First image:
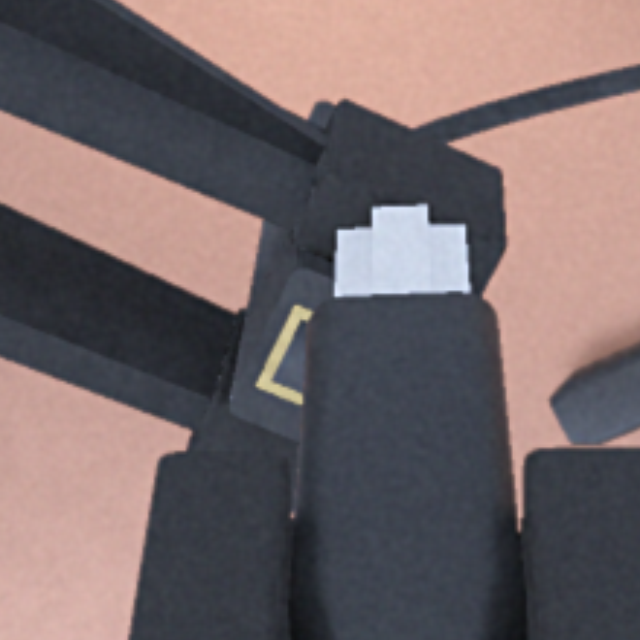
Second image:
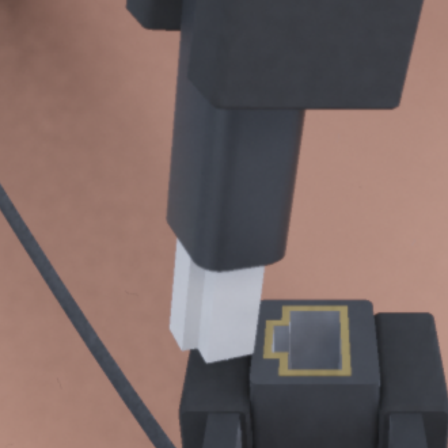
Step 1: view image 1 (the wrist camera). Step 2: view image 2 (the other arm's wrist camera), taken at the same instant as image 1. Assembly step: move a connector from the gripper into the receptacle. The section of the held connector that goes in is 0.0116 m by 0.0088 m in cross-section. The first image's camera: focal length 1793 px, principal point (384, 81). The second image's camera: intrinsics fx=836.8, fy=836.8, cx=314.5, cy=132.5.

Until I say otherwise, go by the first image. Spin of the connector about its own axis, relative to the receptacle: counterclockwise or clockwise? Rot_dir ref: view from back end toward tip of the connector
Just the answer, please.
Counterclockwise

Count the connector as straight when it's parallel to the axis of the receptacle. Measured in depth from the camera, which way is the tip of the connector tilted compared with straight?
Toward the camera

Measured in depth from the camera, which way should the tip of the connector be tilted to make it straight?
Away from the camera

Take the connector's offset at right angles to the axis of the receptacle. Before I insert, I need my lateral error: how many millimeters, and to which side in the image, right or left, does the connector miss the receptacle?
5 mm, right

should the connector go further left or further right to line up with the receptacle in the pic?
further left

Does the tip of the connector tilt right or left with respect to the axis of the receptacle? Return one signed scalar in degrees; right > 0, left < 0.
0

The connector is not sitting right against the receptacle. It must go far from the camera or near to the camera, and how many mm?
Far from the camera, by 13 mm.
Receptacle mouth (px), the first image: (344, 374)
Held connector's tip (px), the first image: (402, 256)
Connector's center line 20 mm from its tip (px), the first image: (404, 386)
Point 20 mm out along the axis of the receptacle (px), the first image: (338, 483)
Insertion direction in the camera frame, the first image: [0.01, -0.31, 0.95]
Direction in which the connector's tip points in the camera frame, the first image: [0.00, -0.45, 0.89]
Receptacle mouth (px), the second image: (314, 339)
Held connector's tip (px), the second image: (213, 333)
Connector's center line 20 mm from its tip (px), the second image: (228, 204)
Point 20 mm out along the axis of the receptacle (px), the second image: (314, 215)
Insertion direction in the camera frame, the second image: [0.00, 0.90, 0.45]
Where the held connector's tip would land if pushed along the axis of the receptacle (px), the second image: (214, 340)
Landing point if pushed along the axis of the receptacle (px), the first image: (402, 251)
